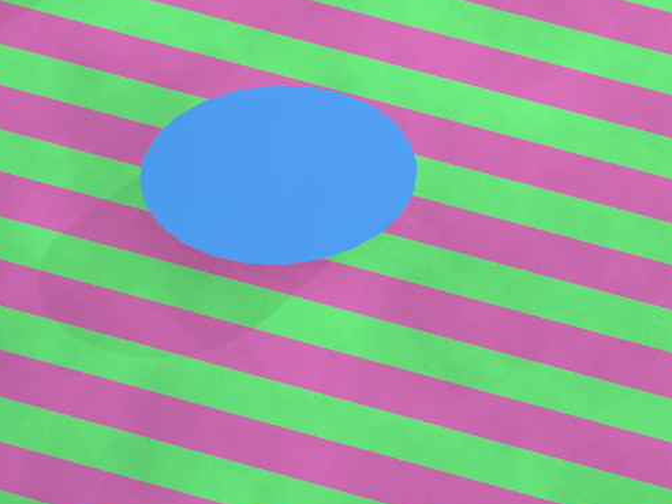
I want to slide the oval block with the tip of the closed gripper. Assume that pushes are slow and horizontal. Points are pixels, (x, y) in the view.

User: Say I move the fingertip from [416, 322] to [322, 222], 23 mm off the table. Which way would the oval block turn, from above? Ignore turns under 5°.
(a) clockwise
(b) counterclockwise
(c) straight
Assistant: c
